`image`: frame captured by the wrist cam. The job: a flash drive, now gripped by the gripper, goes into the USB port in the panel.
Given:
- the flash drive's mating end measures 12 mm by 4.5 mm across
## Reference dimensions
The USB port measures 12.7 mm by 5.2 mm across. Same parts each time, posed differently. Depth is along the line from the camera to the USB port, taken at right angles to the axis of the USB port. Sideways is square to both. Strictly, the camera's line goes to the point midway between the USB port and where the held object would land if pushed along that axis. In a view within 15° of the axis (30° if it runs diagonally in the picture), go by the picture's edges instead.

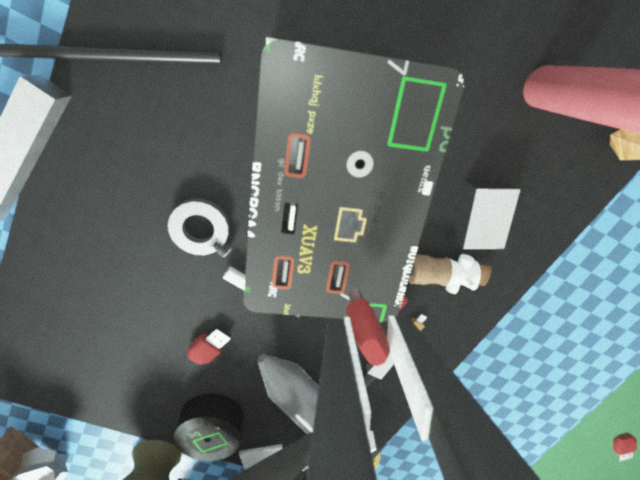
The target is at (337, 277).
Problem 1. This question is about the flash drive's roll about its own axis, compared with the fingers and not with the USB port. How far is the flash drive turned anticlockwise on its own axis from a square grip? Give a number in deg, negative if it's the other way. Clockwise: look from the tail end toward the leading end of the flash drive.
+28
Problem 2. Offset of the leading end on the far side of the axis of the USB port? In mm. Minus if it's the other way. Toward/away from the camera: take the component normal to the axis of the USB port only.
+6.6
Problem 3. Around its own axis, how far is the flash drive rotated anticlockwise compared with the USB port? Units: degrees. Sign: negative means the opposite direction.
+36
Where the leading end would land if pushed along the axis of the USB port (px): (355, 287)

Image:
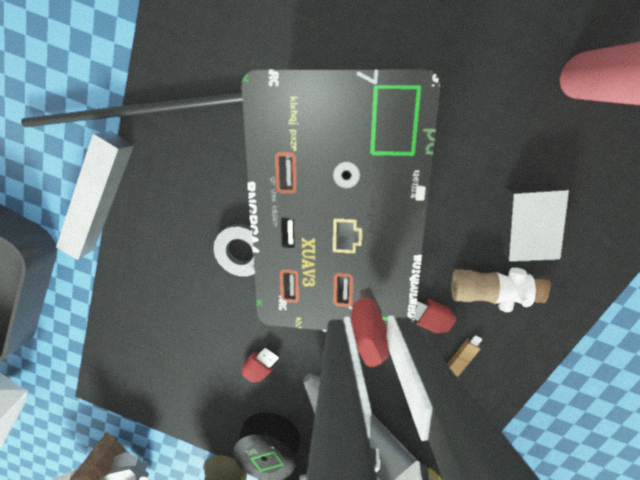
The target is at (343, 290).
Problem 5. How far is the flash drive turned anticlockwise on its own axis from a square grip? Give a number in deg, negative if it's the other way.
+26
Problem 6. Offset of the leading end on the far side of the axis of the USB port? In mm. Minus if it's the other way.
0.0
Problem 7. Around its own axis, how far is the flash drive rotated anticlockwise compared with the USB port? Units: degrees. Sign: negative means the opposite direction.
+26
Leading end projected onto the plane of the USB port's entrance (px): (371, 293)

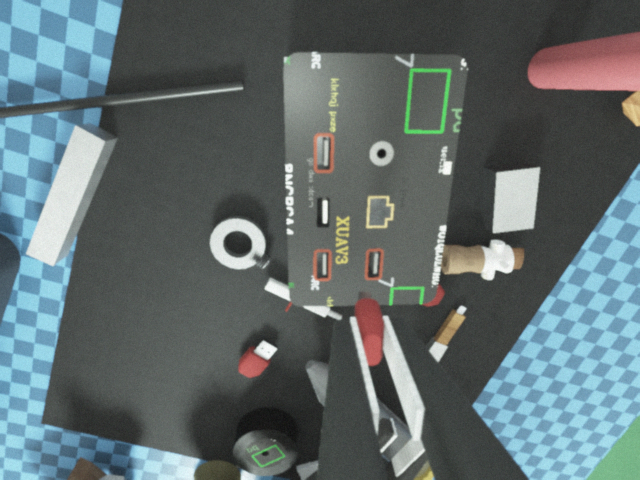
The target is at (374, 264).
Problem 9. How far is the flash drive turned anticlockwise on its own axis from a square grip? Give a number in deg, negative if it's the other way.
0
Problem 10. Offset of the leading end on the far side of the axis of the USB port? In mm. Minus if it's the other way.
+5.1
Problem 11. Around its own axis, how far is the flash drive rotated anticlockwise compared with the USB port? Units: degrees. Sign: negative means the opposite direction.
0
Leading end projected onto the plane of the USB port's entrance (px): (356, 281)

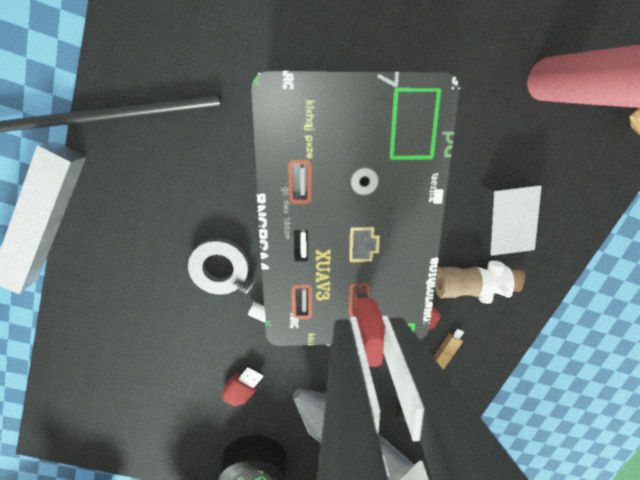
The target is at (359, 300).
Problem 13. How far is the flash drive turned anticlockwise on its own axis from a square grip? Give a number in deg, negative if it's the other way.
0
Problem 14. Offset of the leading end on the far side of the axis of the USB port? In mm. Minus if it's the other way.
0.0
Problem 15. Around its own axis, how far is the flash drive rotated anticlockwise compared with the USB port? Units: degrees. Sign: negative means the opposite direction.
0
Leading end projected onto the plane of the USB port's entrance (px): (359, 300)

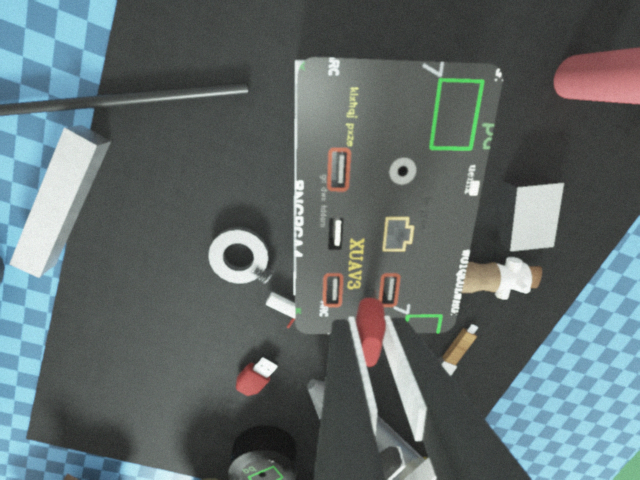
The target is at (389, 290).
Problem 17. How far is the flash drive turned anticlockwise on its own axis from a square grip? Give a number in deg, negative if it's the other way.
-8
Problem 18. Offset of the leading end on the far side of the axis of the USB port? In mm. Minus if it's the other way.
+0.1
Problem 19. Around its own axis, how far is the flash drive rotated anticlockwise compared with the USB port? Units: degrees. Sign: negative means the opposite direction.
-6
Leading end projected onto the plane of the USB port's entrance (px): (366, 299)

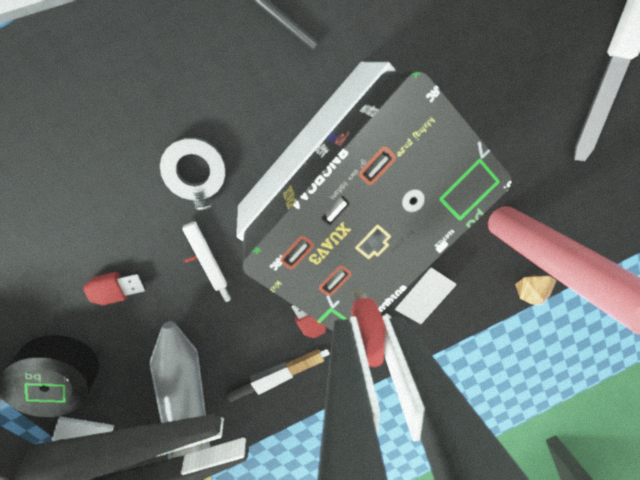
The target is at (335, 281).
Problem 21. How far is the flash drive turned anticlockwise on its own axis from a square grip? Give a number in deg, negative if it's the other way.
0
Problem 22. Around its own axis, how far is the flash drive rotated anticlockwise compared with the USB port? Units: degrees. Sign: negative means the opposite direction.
+42
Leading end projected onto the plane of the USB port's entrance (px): (345, 277)

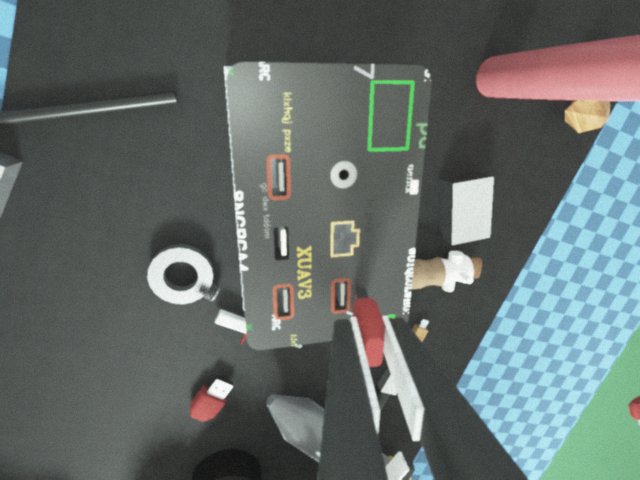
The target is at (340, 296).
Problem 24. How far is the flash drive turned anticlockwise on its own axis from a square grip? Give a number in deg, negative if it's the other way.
0
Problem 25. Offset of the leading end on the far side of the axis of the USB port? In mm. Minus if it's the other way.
+5.4
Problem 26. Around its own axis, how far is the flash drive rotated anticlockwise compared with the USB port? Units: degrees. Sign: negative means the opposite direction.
0
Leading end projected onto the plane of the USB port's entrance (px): (358, 299)

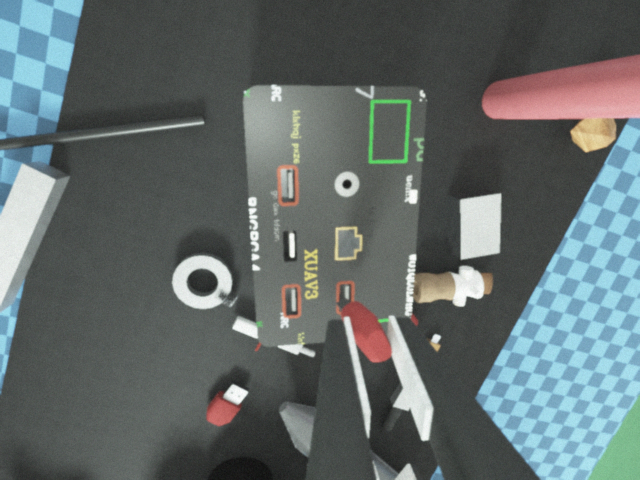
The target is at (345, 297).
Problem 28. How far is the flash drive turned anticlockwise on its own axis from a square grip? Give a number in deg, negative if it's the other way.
+27
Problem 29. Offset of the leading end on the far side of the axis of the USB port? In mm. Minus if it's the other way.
+0.5
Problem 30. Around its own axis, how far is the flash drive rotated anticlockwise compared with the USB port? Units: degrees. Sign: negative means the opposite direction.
+26
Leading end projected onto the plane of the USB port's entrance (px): (342, 300)
